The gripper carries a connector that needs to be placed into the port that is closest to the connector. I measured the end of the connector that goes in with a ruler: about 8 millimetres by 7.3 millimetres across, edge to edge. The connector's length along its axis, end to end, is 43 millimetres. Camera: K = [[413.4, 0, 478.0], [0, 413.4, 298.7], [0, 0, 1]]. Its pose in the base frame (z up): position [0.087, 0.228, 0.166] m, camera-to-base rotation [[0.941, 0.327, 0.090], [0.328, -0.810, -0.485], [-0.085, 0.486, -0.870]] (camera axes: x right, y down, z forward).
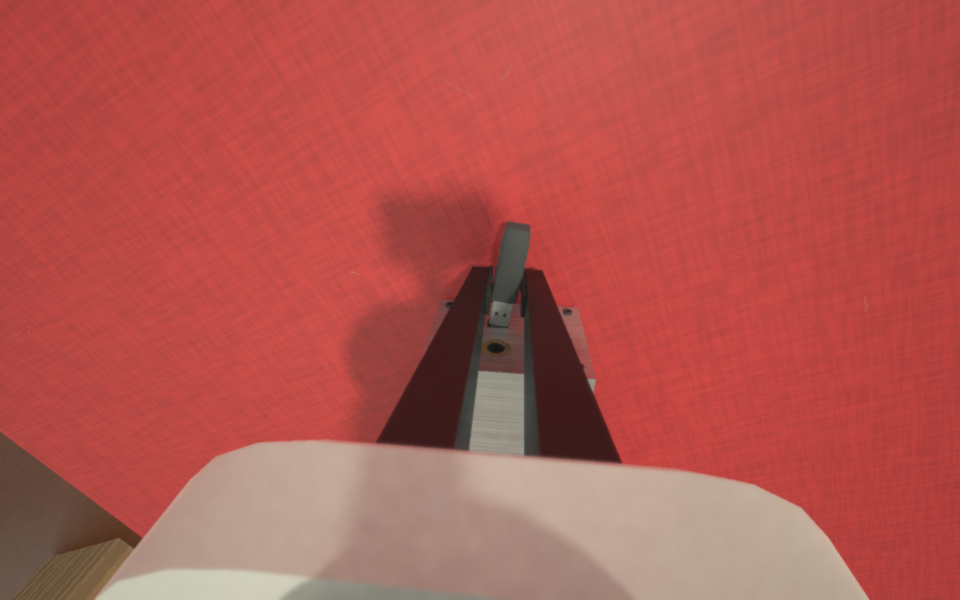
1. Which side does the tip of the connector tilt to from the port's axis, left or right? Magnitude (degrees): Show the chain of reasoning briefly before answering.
Tip at (498, 321)
30 mm back along its center line: (511, 258)
If it were straight, that would be at (501, 257)
The difference has a component of 10.1 px right
At about 2.53 px/mm, that's 10.1 / 2.53 = 4.0 mm
Its back end leans asin(4.0 / 30) = 8° that way, so its tip points left
=> left, 8°
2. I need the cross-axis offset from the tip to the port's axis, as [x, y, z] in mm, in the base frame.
[-0.2, -0.1, 0.1]
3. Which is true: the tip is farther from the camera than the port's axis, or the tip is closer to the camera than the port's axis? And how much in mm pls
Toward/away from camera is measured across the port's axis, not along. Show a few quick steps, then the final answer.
Tip at (498, 321), port at (498, 322)
Gap along the axis ≈ 0.6 mm
Pushed straight in, it lands at (498, 322)
Its miss has a component of 0.2 px farther from the camera
Scale that way ≈ 1.24 px/mm
Offset = 0.2 / 1.24 = 0.2 mm
=> farther, 0.2 mm
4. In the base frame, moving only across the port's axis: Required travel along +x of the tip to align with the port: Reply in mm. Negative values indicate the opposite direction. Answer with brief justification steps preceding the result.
Move right ≈ -0.2 mm, along [0.95, 0.31, -0.02]
Move farther from the camera ≈ -0.1 mm, along [-0.02, -0.01, -1.00]
x: -0.2 × 0.95 + -0.1 × -0.02 = -0.2 mm
=> -0.2
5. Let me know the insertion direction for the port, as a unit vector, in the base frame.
[0.31, -0.95, 0.00]
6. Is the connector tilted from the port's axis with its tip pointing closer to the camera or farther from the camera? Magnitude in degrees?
0°
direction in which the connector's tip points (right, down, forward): [-0.15, 0.86, 0.49]
